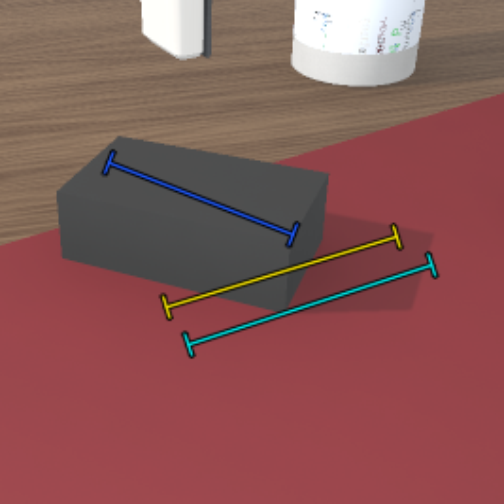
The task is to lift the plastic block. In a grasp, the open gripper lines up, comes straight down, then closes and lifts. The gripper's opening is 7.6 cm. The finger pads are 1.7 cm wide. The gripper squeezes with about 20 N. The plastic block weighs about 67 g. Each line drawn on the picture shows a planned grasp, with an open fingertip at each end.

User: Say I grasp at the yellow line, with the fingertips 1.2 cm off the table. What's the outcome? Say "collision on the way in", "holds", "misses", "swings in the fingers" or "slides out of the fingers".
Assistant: slides out of the fingers
